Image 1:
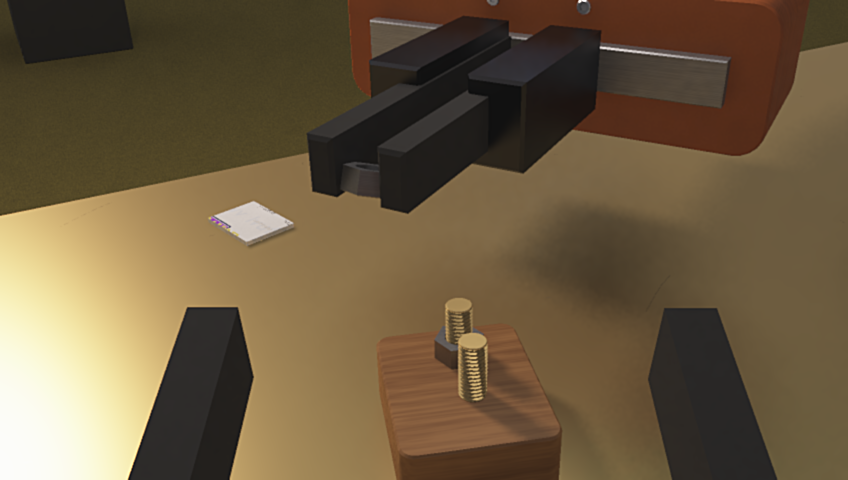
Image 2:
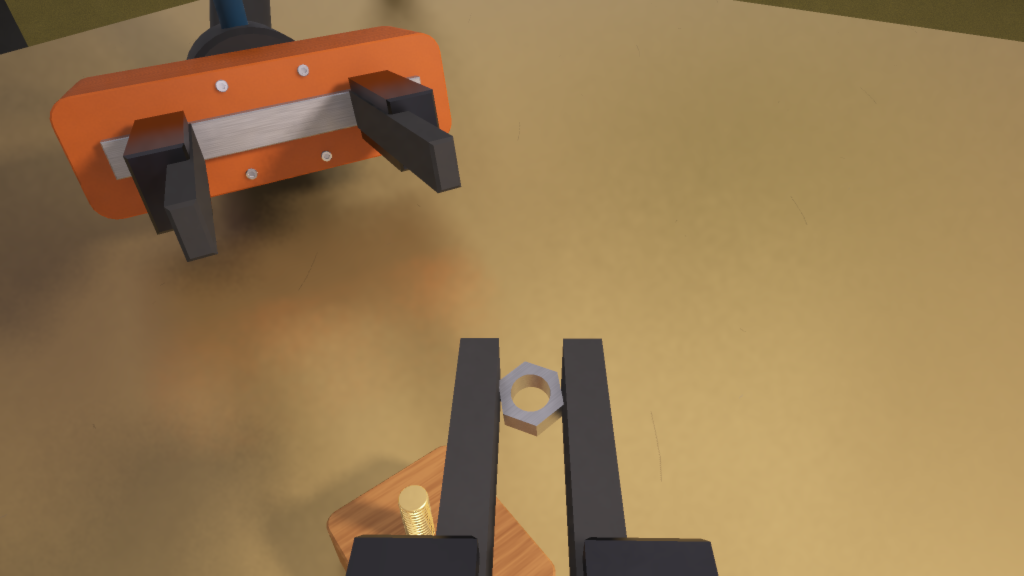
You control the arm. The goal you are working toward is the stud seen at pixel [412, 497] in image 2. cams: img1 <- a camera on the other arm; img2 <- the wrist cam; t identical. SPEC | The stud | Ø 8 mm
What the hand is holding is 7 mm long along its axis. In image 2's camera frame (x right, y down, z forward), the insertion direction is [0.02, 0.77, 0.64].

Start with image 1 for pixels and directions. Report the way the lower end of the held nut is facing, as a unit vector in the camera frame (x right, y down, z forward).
[-0.15, 0.96, 0.22]
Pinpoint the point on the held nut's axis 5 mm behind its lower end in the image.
(370, 174)
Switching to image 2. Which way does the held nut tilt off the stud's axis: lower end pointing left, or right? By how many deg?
4° right
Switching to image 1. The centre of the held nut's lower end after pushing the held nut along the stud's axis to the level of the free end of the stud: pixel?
(375, 312)
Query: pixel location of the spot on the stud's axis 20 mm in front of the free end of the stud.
(473, 276)
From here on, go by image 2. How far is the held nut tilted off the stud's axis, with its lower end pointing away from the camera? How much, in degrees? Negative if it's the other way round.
+18
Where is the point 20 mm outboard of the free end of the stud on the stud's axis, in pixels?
(402, 451)
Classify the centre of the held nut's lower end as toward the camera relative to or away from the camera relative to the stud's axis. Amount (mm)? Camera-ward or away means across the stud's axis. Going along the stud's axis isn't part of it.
5.0 mm toward
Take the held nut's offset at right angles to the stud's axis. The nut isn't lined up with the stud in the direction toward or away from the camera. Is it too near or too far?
Too near
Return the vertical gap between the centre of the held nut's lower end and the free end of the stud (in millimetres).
37.1
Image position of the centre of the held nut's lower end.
(531, 404)
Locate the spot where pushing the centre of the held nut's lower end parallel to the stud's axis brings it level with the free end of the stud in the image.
(531, 497)
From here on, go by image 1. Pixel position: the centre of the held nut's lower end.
(368, 193)
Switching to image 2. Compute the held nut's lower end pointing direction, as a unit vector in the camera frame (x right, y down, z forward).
[0.05, 0.53, 0.84]
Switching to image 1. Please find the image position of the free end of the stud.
(472, 340)
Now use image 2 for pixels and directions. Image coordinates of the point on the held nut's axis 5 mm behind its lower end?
(530, 395)
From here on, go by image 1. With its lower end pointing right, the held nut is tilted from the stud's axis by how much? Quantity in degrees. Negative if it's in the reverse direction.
-10
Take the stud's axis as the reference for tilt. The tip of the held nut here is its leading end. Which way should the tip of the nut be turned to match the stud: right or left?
Right
